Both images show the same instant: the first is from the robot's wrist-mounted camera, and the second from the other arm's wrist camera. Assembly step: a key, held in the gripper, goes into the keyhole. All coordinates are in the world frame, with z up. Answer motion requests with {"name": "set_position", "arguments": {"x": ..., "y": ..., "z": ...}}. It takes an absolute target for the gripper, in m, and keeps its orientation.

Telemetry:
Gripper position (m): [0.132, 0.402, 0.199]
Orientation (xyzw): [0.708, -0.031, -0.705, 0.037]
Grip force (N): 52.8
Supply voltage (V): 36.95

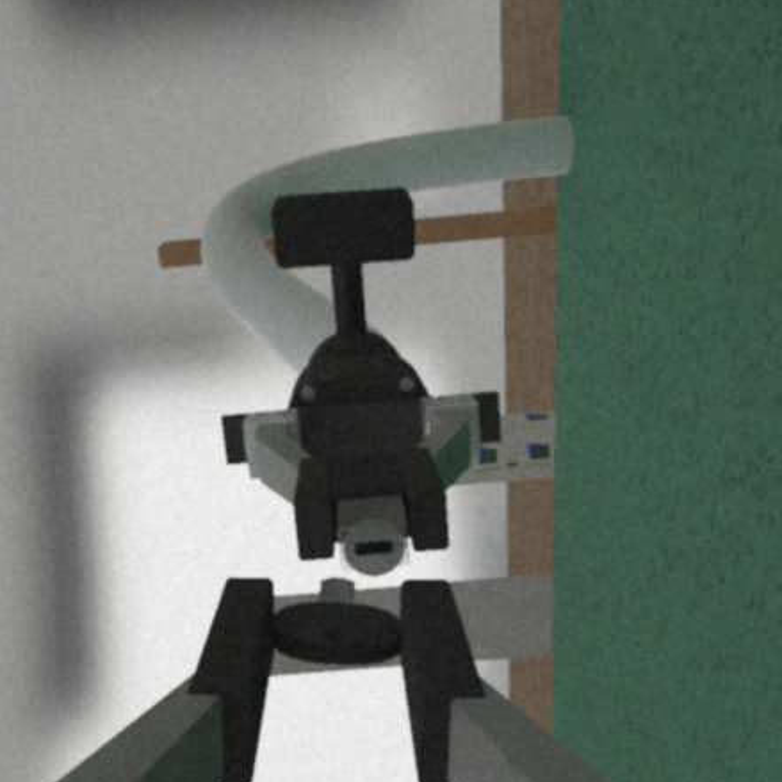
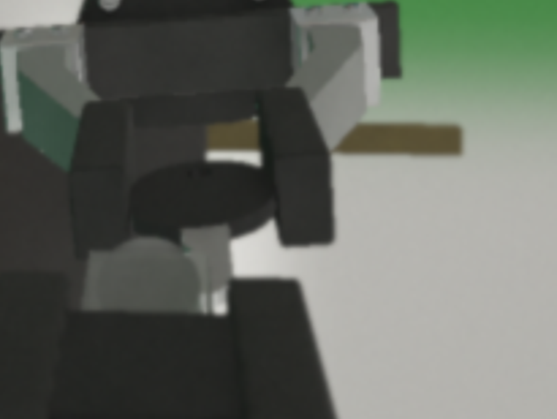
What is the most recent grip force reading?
52.8 N
